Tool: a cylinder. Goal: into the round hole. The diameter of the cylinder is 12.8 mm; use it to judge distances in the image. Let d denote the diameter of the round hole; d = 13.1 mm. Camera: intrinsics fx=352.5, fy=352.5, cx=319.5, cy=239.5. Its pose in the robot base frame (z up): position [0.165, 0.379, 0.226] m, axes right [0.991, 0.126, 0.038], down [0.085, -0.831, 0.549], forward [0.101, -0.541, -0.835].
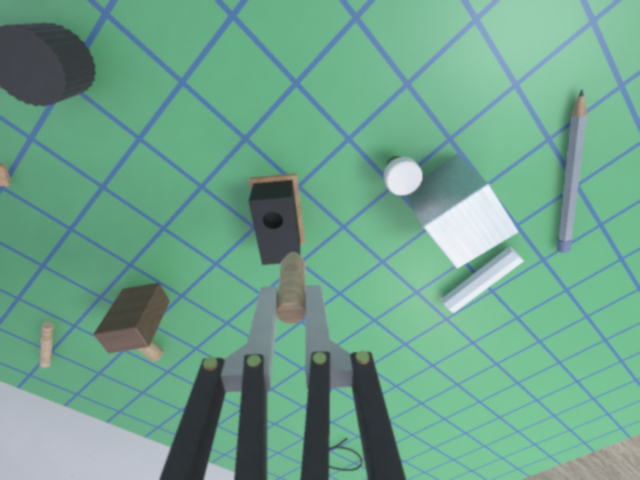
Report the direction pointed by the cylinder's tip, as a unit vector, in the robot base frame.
[0.00, 0.00, -1.00]

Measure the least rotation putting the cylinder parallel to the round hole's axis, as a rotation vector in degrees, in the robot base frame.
[0, 0, 0]

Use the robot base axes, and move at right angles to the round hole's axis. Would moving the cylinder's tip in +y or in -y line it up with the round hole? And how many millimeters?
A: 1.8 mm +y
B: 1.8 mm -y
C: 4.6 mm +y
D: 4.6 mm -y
D

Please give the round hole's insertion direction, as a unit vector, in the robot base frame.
[0.00, 0.00, -1.00]

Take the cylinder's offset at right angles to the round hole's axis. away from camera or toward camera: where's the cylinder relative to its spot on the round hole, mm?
toward camera, 4.7 mm
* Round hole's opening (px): (272, 220)
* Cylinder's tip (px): (293, 256)
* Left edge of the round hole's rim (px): (262, 219)
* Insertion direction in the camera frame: [-0.04, -0.55, 0.83]
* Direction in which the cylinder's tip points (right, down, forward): [-0.04, -0.55, 0.83]
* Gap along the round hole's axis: 43.4 mm
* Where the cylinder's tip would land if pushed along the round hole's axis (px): (295, 216)
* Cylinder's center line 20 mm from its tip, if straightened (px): (292, 280)
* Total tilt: 0°
